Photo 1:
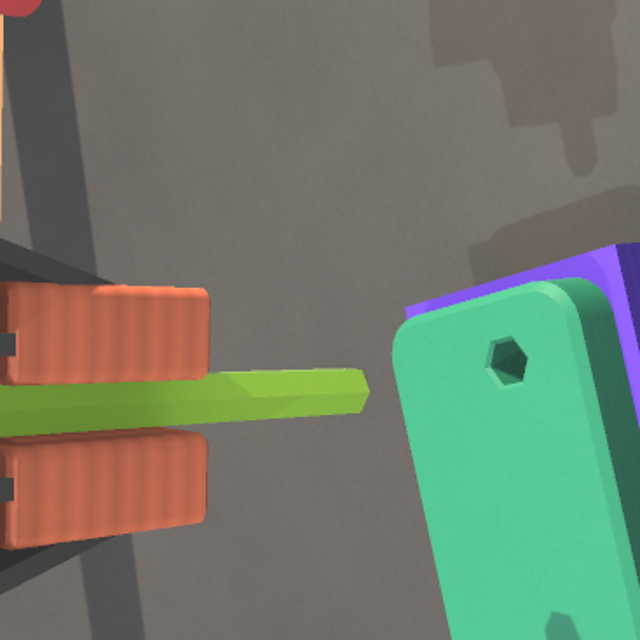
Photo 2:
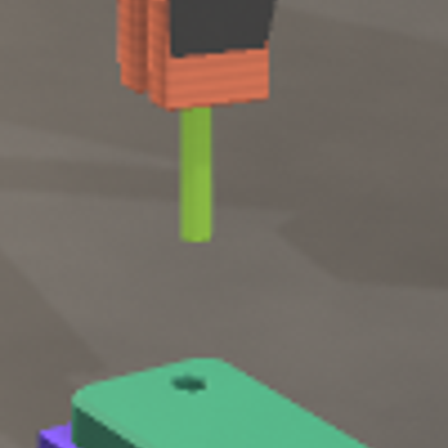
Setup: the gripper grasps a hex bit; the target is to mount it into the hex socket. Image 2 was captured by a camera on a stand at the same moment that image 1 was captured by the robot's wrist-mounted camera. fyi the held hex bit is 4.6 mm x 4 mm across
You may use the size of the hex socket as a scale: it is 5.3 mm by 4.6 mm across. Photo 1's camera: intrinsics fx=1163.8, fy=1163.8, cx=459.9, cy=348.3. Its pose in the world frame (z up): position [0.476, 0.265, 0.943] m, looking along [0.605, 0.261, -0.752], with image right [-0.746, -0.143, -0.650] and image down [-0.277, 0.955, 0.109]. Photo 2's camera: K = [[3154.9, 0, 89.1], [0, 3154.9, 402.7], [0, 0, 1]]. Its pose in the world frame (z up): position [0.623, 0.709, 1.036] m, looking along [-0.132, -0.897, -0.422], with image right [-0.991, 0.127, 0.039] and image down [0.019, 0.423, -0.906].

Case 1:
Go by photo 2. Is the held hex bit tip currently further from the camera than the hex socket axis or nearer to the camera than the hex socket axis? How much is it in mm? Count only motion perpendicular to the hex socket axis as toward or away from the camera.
0.1 mm further

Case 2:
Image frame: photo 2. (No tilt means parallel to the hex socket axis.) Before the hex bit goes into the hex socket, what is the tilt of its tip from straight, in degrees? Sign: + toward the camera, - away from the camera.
+5°

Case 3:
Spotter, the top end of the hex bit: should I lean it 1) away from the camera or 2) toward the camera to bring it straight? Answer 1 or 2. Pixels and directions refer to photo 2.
2

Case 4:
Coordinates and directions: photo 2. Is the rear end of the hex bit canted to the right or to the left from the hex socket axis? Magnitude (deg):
3° left

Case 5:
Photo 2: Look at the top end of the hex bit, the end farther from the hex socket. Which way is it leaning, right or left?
Left

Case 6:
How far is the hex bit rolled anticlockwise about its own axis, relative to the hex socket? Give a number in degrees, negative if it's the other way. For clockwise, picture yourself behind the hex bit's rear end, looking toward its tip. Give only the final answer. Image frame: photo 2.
-13

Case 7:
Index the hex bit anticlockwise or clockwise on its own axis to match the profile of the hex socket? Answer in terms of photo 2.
anticlockwise
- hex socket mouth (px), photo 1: (506, 363)
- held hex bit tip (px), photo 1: (354, 390)
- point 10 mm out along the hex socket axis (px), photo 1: (444, 374)
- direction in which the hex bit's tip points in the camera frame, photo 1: [0.67, -0.01, 0.75]
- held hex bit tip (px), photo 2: (197, 238)
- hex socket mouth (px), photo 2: (190, 382)
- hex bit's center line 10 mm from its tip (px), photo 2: (197, 170)
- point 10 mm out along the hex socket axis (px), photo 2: (193, 319)
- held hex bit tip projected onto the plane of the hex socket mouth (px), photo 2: (189, 382)
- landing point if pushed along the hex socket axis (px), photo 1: (505, 361)
